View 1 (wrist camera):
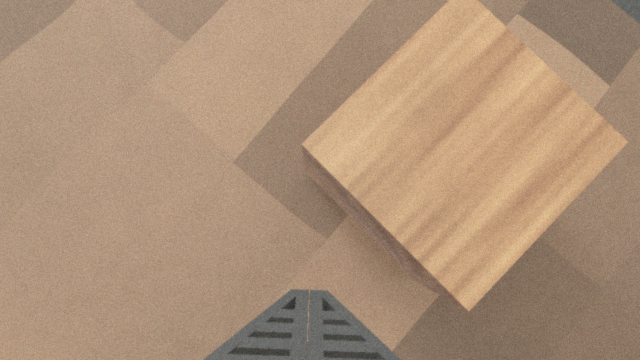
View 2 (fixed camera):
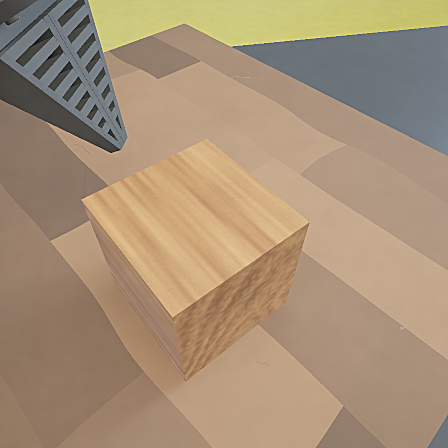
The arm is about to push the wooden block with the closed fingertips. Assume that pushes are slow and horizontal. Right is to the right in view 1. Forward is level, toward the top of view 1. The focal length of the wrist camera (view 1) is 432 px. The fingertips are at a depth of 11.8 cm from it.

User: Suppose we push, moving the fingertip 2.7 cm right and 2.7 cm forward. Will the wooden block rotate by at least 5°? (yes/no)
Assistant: no

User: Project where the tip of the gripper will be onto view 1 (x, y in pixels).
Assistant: [405, 201]
